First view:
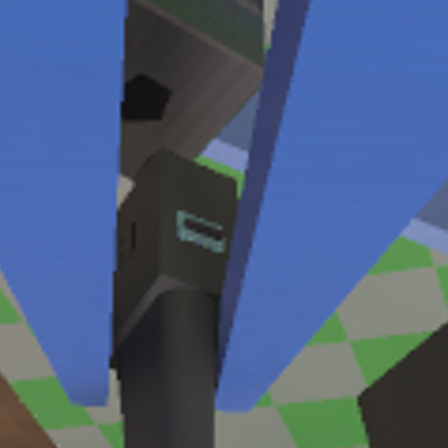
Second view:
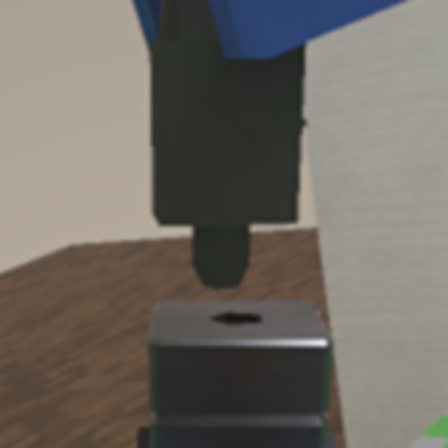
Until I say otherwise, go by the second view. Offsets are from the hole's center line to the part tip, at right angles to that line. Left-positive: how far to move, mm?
-1.6 mm
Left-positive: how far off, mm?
1.6 mm
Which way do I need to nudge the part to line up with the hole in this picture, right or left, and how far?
Right, 1.6 mm
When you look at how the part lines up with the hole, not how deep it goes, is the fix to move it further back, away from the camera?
Yes
